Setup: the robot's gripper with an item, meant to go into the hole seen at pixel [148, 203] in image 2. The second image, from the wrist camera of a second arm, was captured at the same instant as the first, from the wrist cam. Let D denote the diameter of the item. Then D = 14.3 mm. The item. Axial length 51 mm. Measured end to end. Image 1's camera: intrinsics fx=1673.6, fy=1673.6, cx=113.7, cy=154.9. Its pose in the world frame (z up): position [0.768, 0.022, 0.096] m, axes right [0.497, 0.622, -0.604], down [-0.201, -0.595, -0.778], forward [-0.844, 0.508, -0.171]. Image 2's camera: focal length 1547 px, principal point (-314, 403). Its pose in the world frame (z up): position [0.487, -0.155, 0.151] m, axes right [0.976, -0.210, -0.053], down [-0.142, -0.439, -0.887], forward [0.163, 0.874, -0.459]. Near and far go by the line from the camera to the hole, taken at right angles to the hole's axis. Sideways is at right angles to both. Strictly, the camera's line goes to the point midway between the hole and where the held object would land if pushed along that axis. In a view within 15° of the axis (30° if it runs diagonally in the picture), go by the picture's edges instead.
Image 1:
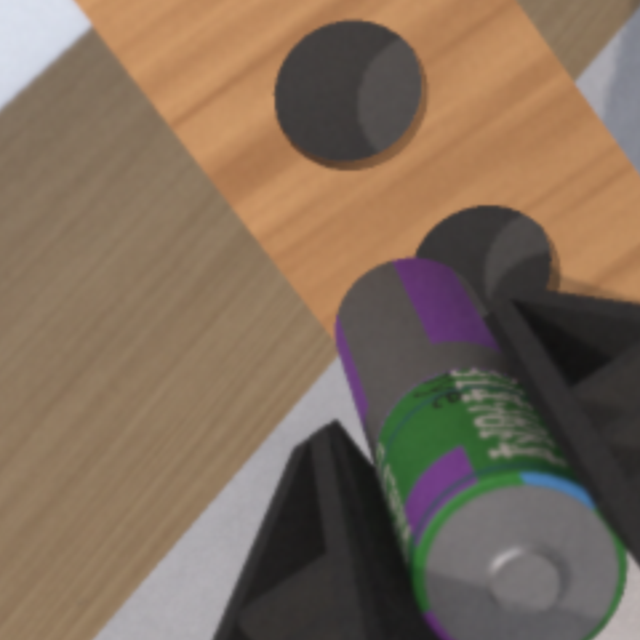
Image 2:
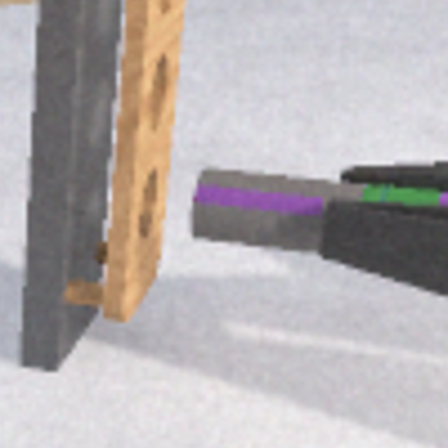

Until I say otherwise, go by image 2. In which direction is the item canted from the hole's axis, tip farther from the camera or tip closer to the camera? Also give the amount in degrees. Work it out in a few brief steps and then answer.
If it were straight, the item would be seen about 81° from end-on
It's seen about 81° from end-on
Its back end leans 81 - 81 = 0°
So: 0 degrees
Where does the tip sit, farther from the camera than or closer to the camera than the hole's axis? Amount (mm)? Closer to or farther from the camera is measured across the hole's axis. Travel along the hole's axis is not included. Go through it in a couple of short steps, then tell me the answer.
Image 2: tip at (197, 203), hole at (148, 203)
Image 1: tip at (408, 327), hole at (485, 277)
Let g be the gap along the axis, d the offset away from image 2's camera, and s the offset downward in image 2
s ≈ -1.3 mm
In image 2 it looks 9.3 mm out along the axis: 0.98 g + 0.19 d = 9.3
In image 1 it looks -8.7 mm across the axis (right is positive): 0.96 d - 0.29 s = -8.7
Solving: g = 11.3 mm, d = -9.5 mm
So: Closer, 9.5 mm
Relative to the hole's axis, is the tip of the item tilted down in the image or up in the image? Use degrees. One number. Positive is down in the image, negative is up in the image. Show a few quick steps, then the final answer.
Tip at (197, 203)
20 mm back along its center line: (303, 215)
If it were straight, that would be at (303, 215)
The difference has a component of 0.0 px down in the image
At about 5.21 px/mm, that's 0.0 / 5.21 = 0.0 mm
Its back end leans asin(0.0 / 20) = 0° that way
So: 0
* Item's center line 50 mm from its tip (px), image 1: (521, 574)
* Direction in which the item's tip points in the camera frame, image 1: [0.02, -0.23, 0.97]
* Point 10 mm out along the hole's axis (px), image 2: (197, 209)
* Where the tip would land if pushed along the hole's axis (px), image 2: (140, 196)
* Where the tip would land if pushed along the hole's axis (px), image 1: (392, 291)
